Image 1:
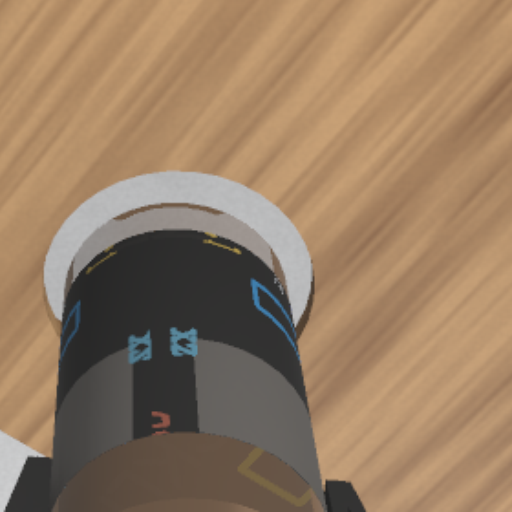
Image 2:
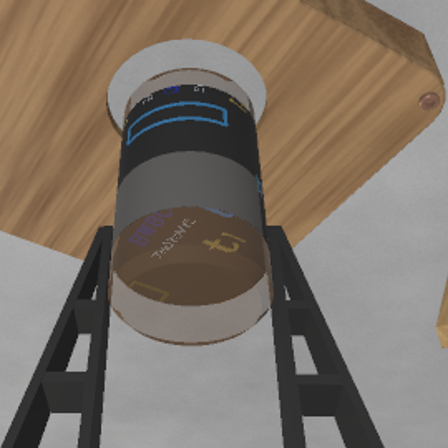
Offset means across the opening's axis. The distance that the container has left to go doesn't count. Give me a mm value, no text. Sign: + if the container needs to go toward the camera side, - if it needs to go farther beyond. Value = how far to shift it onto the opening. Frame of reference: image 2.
1.2

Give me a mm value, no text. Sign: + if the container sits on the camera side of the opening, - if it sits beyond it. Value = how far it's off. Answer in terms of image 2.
-1.2
